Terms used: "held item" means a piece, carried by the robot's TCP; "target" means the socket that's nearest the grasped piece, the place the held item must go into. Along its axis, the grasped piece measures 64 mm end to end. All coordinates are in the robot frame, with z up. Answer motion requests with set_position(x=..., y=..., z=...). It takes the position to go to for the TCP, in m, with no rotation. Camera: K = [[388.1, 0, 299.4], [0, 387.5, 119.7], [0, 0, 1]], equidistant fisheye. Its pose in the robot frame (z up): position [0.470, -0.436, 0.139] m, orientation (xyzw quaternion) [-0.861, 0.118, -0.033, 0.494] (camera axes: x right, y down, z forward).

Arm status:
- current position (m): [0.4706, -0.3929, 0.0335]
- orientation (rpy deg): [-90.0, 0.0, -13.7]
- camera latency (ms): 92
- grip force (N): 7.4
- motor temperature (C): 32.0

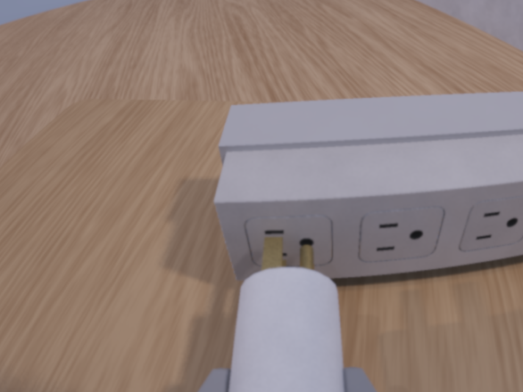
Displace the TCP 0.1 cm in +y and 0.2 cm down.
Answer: set_position(x=0.4706, y=-0.3919, z=0.0315)
